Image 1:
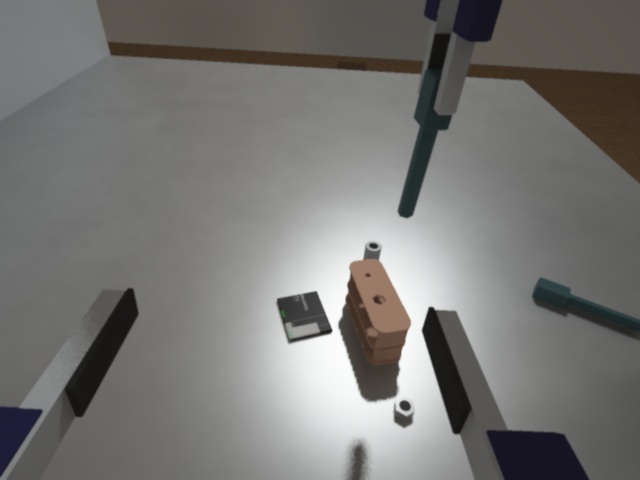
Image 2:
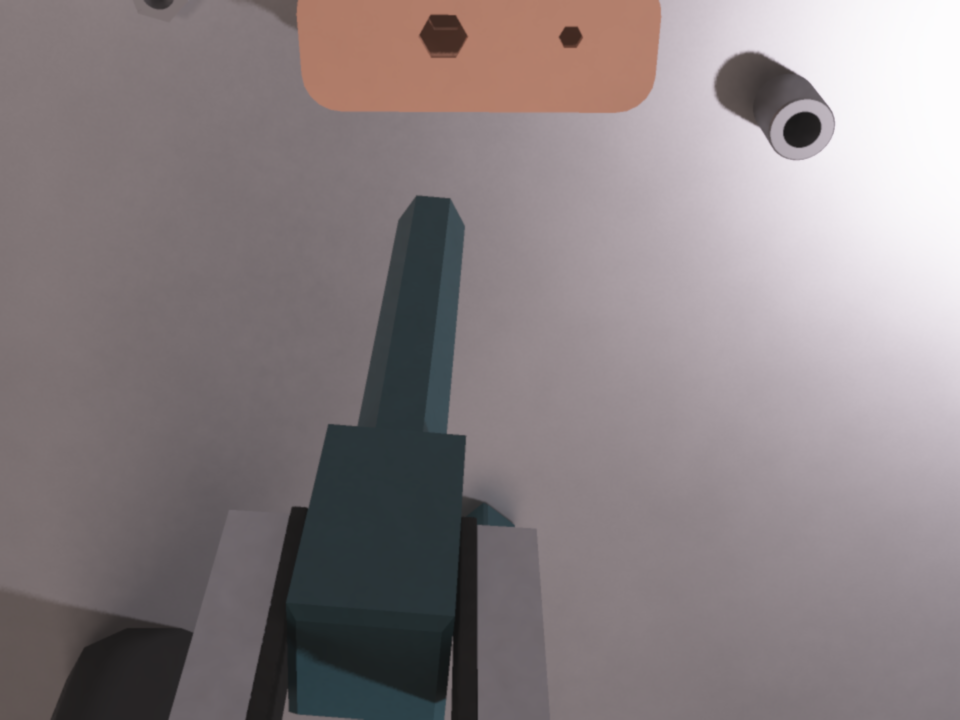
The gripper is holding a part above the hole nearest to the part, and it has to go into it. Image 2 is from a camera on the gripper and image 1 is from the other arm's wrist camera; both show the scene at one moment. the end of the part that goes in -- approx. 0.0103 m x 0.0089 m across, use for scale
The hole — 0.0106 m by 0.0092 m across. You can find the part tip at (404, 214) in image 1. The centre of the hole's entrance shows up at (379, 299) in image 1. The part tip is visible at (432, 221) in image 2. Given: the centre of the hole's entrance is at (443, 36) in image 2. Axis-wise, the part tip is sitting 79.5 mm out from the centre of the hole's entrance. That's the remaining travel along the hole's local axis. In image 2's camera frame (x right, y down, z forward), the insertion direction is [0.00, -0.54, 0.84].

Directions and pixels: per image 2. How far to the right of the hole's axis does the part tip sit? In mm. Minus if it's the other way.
0.6
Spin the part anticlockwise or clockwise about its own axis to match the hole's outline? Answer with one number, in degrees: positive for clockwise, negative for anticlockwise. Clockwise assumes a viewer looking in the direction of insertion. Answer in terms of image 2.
-4
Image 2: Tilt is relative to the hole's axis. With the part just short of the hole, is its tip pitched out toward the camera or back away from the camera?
Out toward the camera
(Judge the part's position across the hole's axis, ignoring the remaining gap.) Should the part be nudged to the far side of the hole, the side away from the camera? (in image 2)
No
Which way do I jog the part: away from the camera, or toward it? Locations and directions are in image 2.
toward
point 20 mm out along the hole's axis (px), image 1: (383, 281)
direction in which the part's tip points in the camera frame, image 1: [-0.08, 0.75, 0.66]
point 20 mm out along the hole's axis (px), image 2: (440, 66)
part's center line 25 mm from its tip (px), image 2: (419, 305)
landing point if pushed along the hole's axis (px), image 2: (444, 61)
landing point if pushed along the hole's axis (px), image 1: (385, 298)
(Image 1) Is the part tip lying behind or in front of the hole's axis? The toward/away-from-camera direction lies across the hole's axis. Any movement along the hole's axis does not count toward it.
behind
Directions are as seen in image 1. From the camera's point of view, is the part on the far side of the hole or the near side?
The far side
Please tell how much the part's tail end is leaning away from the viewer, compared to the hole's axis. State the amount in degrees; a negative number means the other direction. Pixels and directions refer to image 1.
-1
